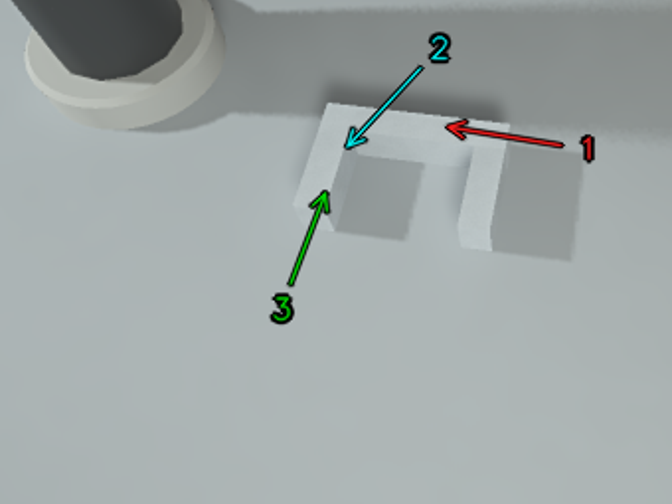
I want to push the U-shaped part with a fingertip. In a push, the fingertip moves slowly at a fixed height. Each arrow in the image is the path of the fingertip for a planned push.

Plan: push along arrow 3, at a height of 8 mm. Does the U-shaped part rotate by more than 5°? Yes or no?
Yes
